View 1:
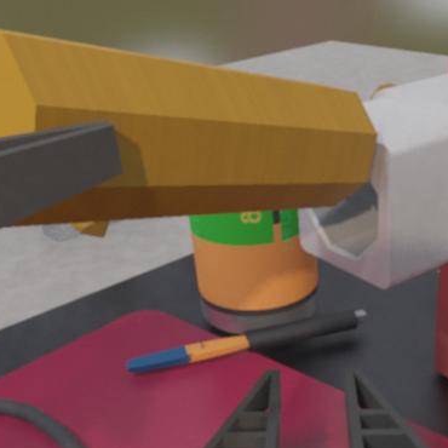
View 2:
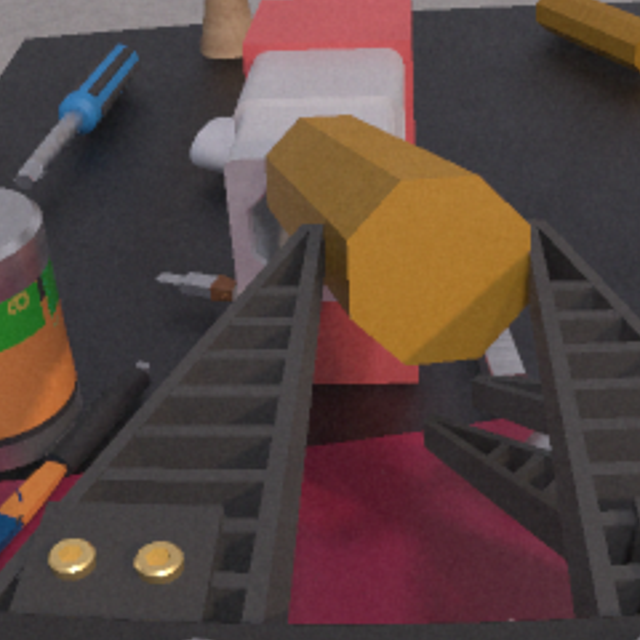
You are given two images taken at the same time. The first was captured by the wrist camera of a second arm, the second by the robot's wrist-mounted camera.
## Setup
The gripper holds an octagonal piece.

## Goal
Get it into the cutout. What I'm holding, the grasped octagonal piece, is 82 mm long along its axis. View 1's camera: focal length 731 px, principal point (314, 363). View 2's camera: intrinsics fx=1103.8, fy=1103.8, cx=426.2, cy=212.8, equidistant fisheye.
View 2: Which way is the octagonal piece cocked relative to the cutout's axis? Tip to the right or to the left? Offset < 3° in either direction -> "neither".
left
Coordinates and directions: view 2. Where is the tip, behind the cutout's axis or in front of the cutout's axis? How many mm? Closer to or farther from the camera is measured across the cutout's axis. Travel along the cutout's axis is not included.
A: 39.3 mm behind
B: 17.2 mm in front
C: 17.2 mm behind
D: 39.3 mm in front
B
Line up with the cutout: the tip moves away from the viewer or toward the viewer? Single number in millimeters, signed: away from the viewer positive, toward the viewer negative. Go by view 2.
+17.2
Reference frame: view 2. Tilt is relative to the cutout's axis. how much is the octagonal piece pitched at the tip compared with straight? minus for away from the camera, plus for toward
-20°
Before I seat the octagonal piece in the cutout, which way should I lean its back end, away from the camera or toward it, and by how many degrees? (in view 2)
Away from the camera, by 20 degrees.
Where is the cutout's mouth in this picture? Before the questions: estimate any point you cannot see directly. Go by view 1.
(340, 203)
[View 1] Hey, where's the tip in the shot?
(326, 146)
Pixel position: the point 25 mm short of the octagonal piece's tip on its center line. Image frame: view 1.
(254, 142)
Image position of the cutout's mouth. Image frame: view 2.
(311, 231)
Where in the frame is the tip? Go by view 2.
(327, 176)
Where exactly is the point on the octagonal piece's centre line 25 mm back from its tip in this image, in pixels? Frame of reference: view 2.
(352, 197)
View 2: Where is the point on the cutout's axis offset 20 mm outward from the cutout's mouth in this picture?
(303, 281)
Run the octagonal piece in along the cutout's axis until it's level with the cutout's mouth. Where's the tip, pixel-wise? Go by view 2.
(329, 160)
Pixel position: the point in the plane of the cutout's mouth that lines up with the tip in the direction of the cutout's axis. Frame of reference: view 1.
(351, 138)
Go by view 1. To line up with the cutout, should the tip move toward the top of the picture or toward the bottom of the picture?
down
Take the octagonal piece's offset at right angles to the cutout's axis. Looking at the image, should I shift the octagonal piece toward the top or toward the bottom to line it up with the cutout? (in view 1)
Shift it toward the bottom of the image.
